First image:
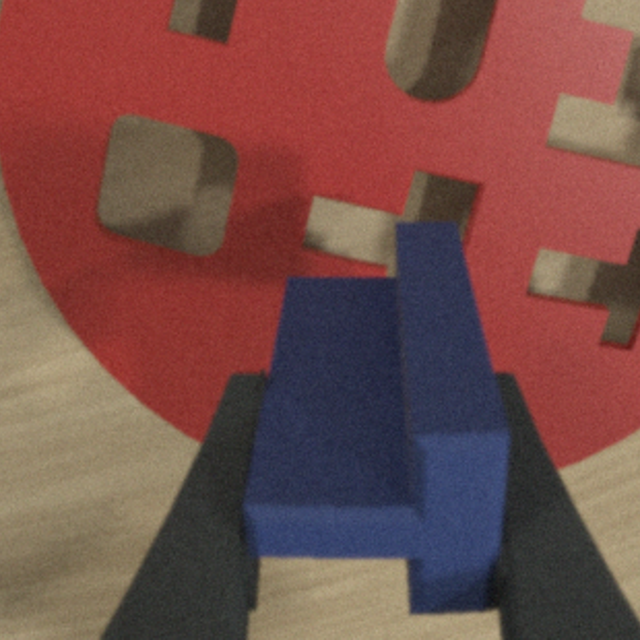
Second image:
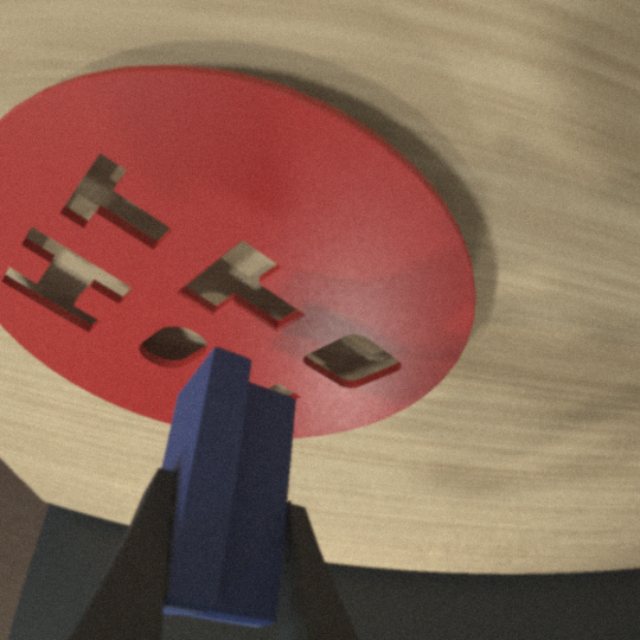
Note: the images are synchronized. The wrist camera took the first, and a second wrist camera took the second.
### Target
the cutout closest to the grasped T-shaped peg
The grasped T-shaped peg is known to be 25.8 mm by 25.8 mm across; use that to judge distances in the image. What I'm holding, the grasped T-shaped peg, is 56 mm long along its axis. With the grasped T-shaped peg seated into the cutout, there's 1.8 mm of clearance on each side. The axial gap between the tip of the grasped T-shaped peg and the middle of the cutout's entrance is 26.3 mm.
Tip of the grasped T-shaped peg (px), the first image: (371, 294)
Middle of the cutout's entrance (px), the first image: (384, 242)
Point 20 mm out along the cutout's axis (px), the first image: (390, 284)
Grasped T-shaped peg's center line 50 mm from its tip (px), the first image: (373, 502)
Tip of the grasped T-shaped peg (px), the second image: (243, 385)
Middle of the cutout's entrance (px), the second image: (250, 297)
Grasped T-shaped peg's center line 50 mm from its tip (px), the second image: (213, 588)
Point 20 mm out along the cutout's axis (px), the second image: (237, 358)
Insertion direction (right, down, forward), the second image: [0.18, -0.76, 0.62]
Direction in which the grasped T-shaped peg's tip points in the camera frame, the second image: [0.13, -0.74, 0.66]
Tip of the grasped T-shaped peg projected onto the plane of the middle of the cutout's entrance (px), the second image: (260, 303)
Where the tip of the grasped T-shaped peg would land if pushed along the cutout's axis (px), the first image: (366, 238)
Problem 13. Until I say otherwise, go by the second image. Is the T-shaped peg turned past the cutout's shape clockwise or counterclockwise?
counterclockwise
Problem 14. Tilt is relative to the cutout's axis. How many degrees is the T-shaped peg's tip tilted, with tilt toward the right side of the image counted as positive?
-3°
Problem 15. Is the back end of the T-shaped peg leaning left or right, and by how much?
Right, 3°
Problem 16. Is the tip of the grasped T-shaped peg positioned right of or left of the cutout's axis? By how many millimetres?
Right, 2.9 mm
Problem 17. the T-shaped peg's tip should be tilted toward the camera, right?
yes
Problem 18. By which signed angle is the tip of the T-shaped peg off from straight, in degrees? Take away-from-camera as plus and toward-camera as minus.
+3°
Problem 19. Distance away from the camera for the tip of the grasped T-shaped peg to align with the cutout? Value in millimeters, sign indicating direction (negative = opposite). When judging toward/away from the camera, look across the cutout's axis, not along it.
-1.9
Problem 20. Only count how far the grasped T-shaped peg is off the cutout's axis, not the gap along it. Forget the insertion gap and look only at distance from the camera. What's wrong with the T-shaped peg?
Too far from the camera.
